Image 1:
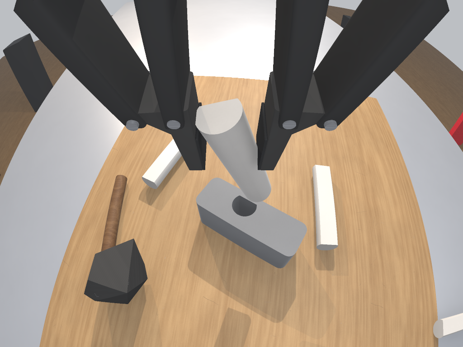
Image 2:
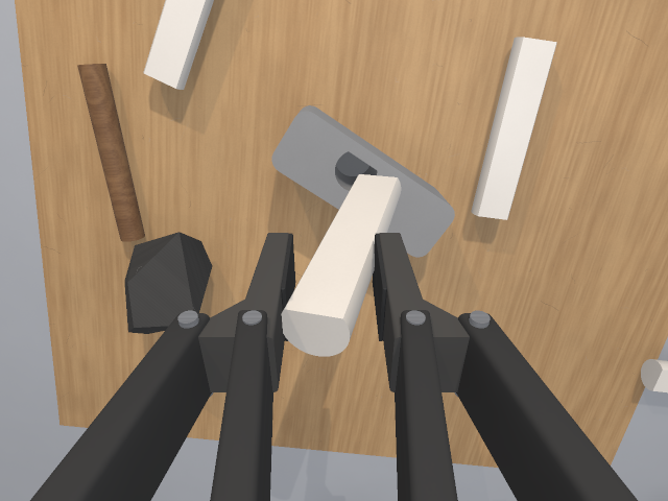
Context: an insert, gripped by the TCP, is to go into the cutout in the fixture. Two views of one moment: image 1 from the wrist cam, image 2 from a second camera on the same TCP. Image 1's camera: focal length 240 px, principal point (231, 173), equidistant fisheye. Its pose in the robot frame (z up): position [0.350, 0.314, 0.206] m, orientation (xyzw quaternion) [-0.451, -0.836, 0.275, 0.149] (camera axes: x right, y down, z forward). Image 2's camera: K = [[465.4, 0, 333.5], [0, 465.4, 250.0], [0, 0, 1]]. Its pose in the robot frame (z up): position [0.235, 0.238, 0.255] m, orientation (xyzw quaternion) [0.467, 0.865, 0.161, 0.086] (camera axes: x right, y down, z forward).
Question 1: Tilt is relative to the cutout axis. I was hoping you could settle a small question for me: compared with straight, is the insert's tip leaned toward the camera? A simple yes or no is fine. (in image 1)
No

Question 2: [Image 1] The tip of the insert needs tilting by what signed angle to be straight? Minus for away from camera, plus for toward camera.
+15°

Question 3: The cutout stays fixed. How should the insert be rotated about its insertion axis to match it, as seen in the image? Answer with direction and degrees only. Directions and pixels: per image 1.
clockwise 33 degrees

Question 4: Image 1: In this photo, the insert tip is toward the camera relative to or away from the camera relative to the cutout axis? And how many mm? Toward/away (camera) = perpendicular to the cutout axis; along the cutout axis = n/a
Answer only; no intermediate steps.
0 mm

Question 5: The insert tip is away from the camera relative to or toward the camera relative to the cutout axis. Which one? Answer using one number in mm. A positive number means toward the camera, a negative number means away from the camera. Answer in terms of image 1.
0

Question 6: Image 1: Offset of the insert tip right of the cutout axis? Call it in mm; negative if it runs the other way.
8

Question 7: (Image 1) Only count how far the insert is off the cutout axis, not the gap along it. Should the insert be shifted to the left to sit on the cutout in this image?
Yes

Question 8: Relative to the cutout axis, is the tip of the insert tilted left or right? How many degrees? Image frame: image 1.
right, 13 deg

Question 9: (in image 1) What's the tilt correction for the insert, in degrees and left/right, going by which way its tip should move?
13° left
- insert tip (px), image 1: (257, 188)
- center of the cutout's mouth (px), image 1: (244, 205)
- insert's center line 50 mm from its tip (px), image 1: (241, 157)
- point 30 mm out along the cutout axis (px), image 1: (246, 184)
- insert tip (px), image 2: (377, 188)
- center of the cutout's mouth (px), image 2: (356, 171)
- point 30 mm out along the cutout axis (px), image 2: (359, 185)
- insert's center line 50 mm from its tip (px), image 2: (349, 252)
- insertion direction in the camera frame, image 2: [0.00, -0.36, 0.93]
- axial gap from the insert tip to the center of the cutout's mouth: 27 mm
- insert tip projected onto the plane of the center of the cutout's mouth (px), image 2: (372, 174)
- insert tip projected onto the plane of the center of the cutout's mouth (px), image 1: (254, 207)
